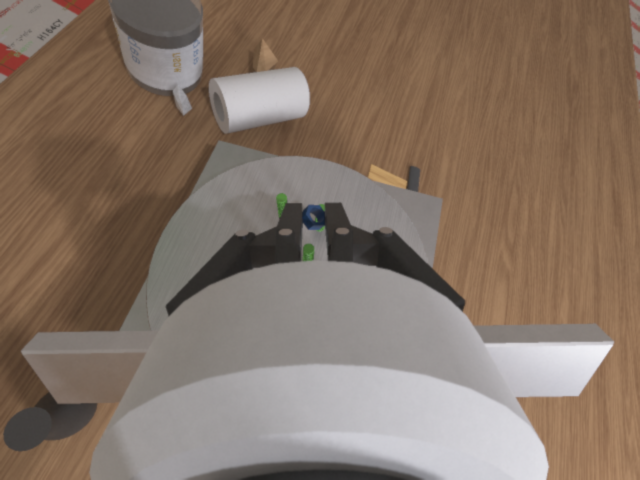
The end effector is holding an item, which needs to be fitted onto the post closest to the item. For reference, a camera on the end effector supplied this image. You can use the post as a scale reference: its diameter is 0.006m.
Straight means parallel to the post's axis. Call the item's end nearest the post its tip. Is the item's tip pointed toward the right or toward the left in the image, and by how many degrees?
Toward the left, 30°
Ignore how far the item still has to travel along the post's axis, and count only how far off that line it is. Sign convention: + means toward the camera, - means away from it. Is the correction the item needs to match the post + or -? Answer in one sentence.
The correction is +.
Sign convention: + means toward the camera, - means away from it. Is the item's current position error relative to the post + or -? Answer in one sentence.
The error is -.
